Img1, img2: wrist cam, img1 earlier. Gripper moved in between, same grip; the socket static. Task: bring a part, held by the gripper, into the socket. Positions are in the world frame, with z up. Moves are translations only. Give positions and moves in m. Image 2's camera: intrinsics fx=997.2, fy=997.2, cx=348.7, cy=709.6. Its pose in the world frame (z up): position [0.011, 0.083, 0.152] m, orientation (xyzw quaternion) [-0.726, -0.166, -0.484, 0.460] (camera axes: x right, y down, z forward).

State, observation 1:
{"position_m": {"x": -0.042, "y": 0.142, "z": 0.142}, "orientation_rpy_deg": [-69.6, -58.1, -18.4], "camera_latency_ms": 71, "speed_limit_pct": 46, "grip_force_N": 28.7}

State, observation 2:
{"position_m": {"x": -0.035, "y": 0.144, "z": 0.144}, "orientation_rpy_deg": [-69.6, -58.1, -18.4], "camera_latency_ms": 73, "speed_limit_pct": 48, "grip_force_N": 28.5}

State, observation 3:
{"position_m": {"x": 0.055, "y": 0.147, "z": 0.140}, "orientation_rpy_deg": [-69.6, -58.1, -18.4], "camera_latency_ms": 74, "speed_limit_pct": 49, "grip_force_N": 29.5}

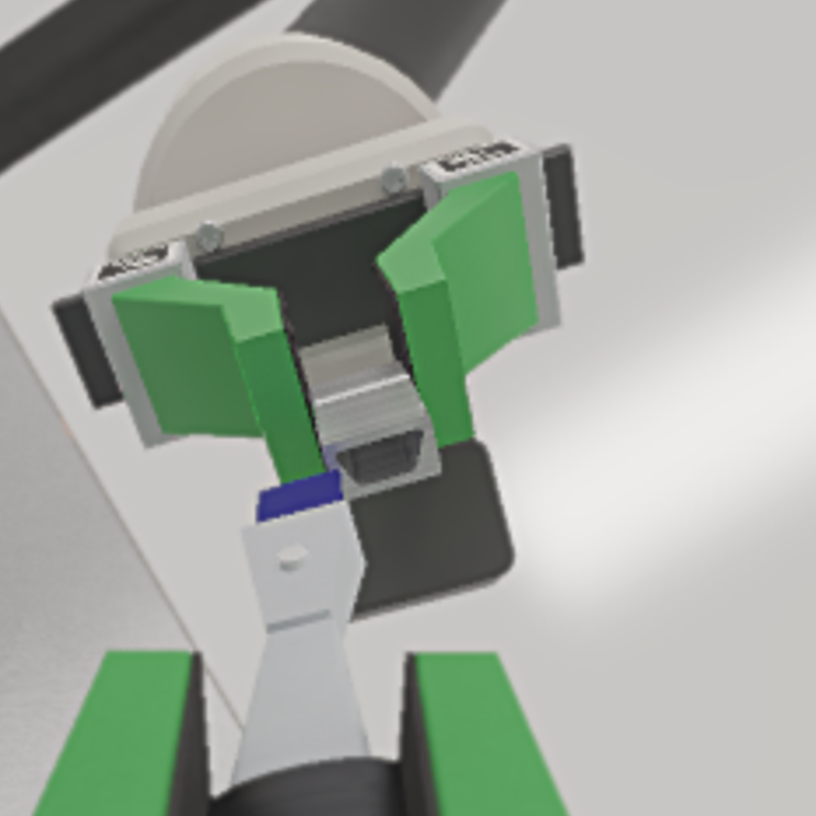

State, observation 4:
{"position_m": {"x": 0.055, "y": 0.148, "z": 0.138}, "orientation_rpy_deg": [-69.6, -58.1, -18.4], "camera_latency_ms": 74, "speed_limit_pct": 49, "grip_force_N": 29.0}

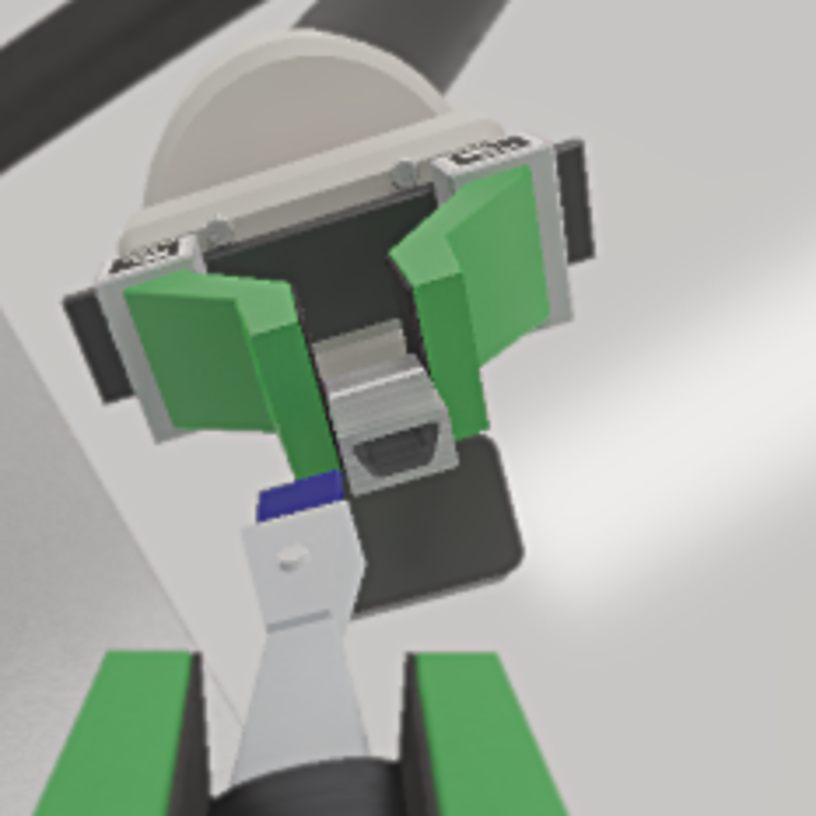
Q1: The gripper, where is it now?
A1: {"x": 0.055, "y": 0.148, "z": 0.138}
